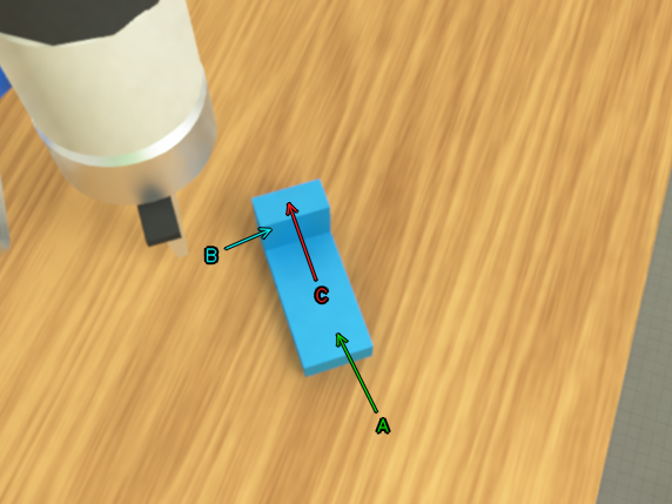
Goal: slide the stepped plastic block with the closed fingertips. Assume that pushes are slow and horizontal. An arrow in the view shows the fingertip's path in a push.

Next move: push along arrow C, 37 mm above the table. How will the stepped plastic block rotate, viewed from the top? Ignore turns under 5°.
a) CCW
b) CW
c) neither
c
